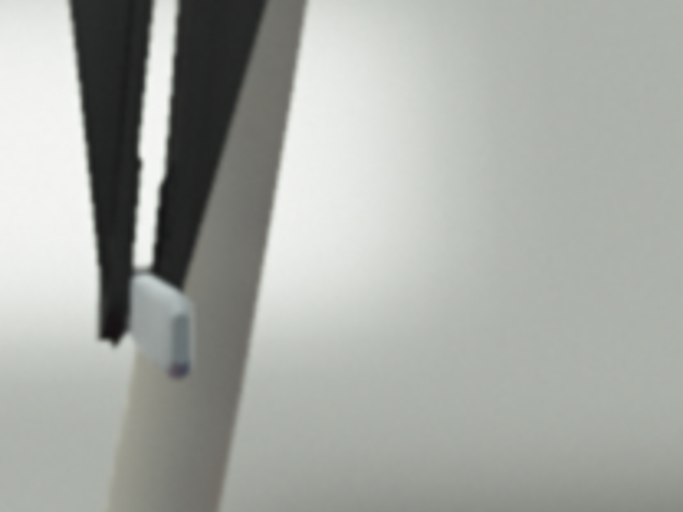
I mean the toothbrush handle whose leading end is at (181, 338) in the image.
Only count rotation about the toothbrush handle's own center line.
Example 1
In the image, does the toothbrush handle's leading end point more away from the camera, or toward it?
toward
